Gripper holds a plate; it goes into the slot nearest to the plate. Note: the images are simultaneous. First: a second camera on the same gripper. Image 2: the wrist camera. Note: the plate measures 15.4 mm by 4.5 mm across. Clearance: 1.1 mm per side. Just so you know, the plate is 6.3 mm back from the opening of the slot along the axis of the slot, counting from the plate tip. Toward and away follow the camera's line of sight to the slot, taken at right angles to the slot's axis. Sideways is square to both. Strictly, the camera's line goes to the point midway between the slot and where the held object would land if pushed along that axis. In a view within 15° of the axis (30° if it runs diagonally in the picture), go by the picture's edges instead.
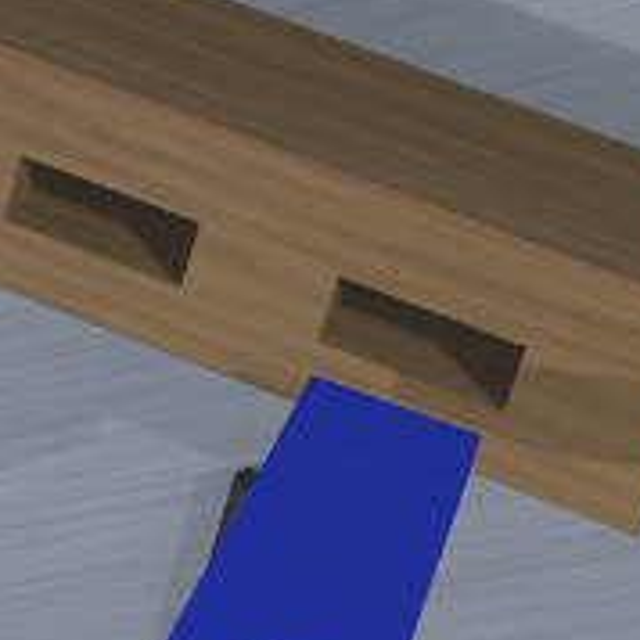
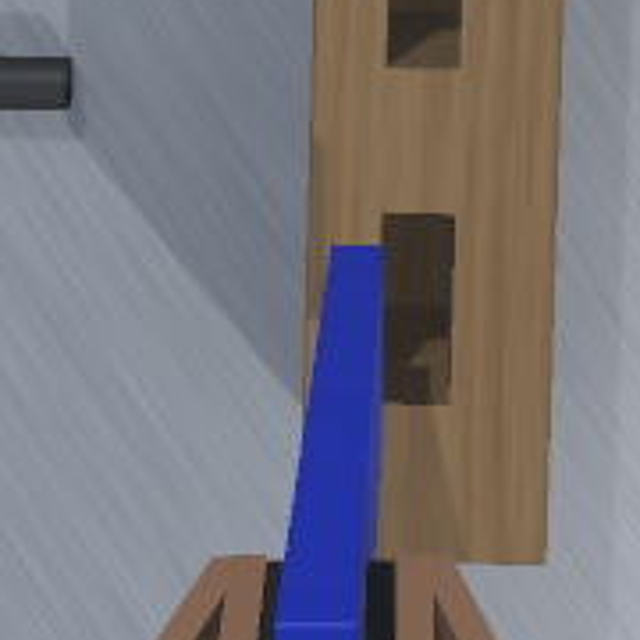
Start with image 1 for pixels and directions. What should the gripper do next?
Shift the plate 5.1 mm toward the camera. Then push it straight in.
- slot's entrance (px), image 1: (420, 343)
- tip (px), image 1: (390, 426)
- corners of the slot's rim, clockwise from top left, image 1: (338, 275), (526, 346), (503, 413), (317, 341)
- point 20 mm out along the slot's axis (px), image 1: (373, 450)
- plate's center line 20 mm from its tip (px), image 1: (337, 545)
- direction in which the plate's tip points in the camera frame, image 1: [0.23, -0.20, 0.95]
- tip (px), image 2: (357, 331)
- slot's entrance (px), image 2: (415, 309)
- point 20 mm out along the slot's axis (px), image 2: (414, 390)
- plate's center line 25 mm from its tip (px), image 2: (346, 443)
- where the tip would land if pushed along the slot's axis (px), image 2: (359, 307)
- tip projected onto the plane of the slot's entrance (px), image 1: (404, 393)
